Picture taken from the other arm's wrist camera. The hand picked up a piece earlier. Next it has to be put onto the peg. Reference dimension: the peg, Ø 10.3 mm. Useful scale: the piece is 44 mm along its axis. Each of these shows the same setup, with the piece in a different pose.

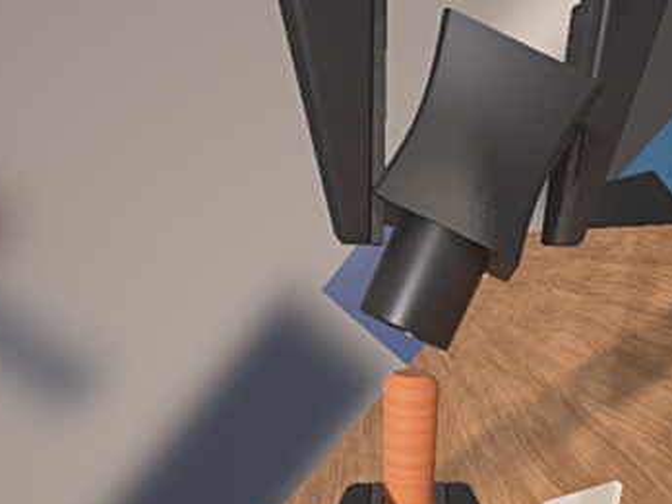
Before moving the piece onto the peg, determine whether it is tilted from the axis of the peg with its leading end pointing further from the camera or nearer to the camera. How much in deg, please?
12.5 deg nearer
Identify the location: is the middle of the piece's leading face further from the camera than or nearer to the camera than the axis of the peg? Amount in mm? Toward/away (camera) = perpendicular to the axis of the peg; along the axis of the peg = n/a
1.5 mm further
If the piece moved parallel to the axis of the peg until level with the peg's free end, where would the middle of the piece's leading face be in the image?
(402, 370)

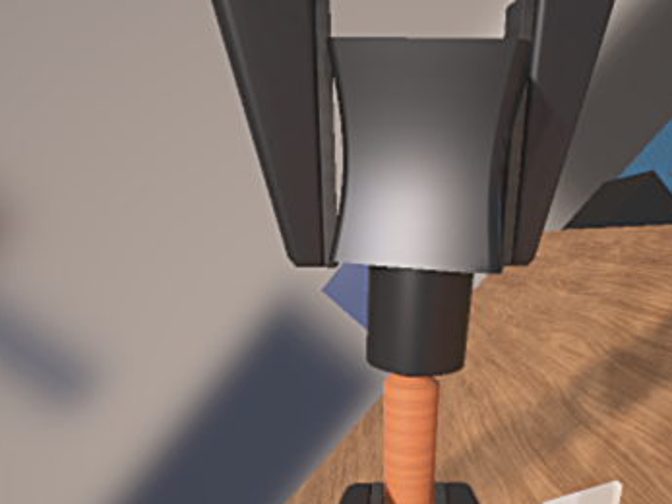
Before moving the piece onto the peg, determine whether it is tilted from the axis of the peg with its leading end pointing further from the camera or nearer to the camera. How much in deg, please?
1.5 deg further
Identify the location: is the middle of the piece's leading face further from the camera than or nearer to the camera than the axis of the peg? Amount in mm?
1.3 mm nearer
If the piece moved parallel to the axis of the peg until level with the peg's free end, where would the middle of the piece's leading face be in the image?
(414, 374)

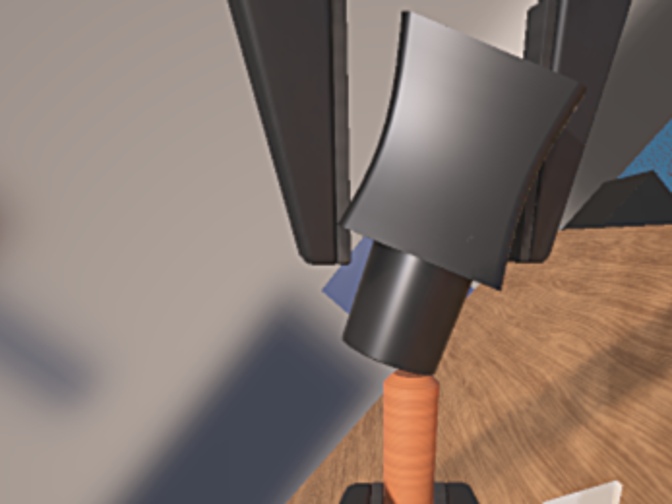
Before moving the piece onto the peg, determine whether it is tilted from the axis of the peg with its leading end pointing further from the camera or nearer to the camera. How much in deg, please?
2.9 deg nearer
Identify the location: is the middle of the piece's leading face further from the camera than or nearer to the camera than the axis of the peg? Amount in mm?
2.3 mm nearer
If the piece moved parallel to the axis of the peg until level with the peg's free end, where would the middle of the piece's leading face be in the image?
(388, 375)

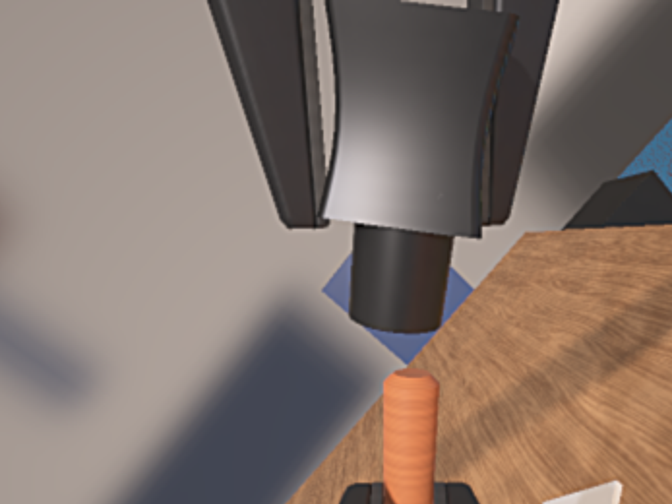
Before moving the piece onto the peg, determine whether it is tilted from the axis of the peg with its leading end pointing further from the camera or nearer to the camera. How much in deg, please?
4.7 deg further
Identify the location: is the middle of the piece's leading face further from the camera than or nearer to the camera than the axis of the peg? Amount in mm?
6.8 mm further
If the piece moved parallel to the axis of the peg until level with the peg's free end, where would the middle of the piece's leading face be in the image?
(394, 363)

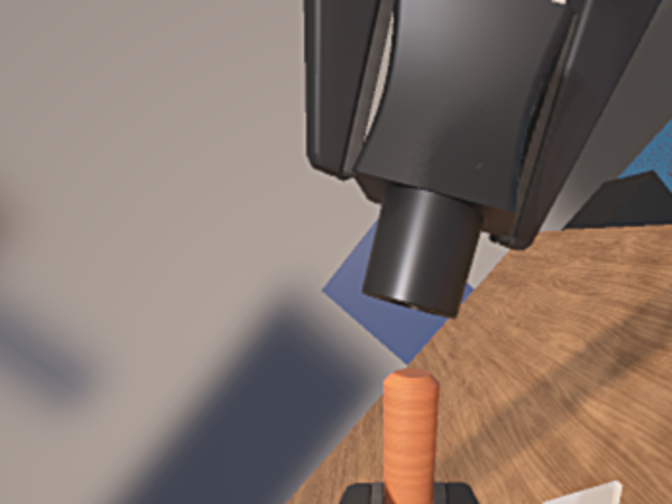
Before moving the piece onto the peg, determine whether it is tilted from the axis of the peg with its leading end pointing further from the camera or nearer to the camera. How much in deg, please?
10.5 deg nearer
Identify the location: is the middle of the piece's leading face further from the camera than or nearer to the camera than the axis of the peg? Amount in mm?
2.2 mm further
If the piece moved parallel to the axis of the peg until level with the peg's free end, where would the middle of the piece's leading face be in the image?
(407, 369)

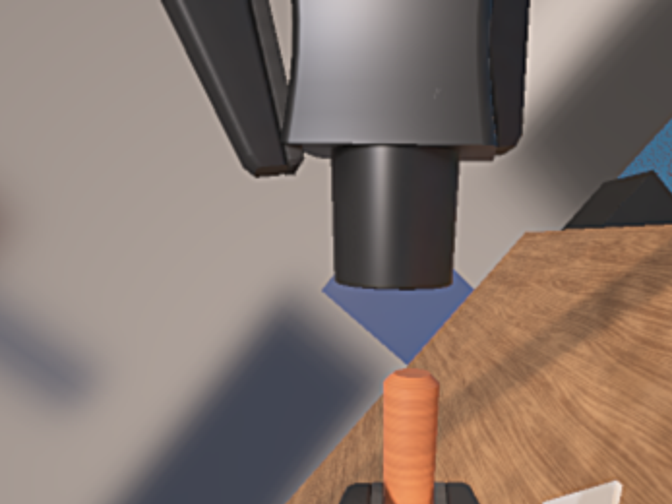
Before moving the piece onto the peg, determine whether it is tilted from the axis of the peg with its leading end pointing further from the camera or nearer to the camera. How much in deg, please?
0.3 deg further
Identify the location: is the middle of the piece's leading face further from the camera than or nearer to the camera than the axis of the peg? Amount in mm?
11.8 mm nearer
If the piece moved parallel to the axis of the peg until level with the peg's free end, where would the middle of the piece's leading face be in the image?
(391, 391)

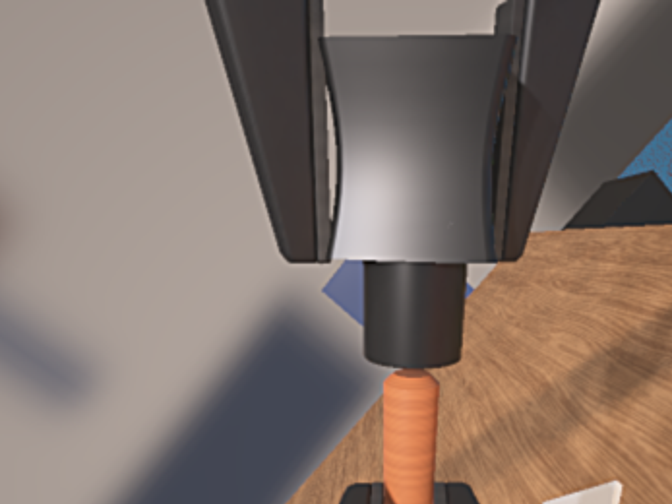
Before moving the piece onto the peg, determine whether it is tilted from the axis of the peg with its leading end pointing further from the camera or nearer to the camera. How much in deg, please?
0.0 deg
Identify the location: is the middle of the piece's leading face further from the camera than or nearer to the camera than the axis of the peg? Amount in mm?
0.0 mm
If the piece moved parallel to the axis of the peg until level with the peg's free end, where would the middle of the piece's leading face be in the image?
(412, 373)

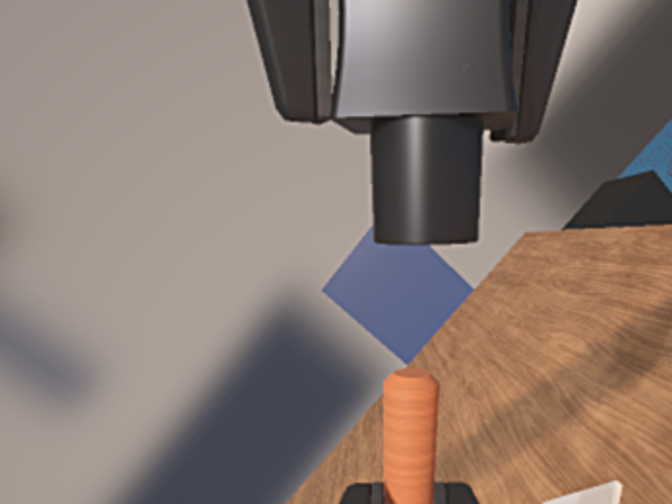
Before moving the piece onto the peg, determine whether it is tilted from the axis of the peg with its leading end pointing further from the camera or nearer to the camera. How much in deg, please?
1.0 deg further
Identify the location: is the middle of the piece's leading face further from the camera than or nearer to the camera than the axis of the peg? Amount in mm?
1.7 mm further
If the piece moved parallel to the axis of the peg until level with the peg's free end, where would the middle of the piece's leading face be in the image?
(421, 370)
